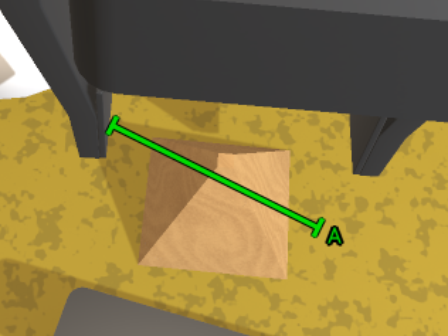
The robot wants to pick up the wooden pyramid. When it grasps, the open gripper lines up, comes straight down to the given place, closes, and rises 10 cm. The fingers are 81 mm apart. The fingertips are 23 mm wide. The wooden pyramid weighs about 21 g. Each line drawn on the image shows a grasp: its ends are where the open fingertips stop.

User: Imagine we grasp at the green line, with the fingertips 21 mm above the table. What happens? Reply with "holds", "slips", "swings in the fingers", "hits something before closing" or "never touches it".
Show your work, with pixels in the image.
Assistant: Open fingertips: (112, 125) and (318, 227)
Way in: clear.
The fingers overlap it by 13 mm from their tips.
They meet a corner or a slope.
That's too steep for friction to hold.
Answer: slips
